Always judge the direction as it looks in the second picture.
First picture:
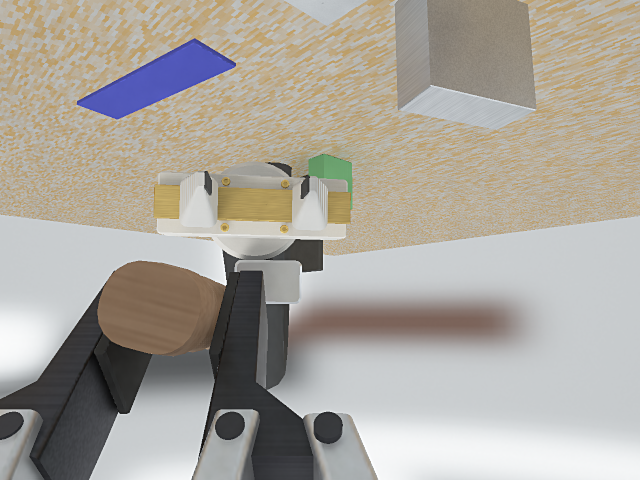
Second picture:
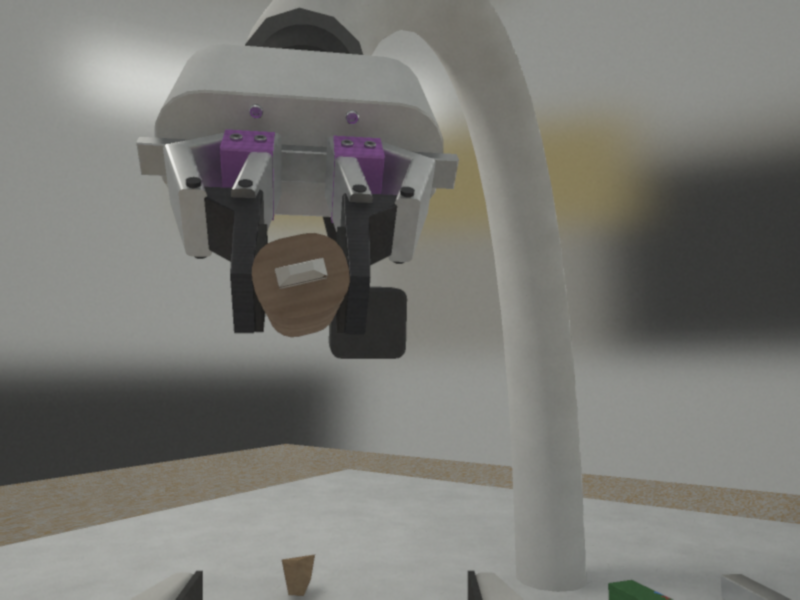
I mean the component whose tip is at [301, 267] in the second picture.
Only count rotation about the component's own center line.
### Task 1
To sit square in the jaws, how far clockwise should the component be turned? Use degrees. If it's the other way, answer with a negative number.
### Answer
14

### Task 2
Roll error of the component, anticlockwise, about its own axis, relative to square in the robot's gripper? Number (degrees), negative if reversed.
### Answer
14
